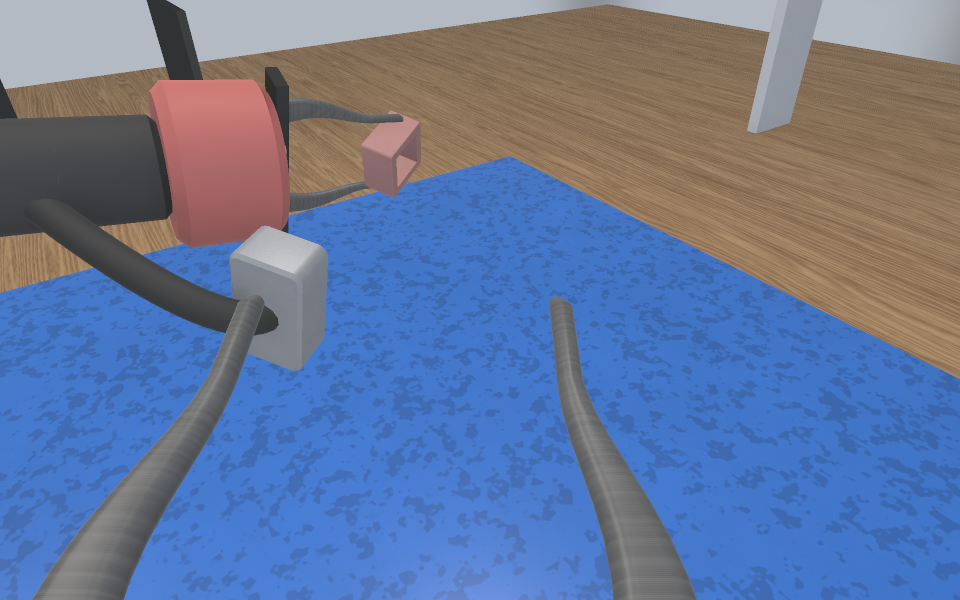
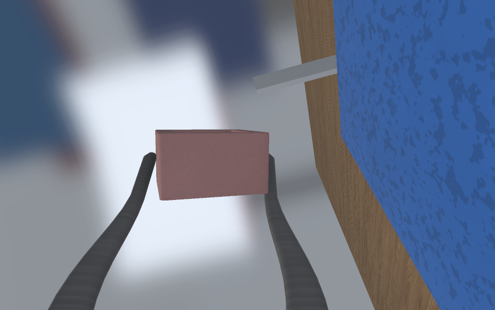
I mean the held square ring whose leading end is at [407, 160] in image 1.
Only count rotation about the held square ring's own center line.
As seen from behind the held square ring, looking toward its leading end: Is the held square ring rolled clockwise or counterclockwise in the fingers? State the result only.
clockwise
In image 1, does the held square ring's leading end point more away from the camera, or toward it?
toward
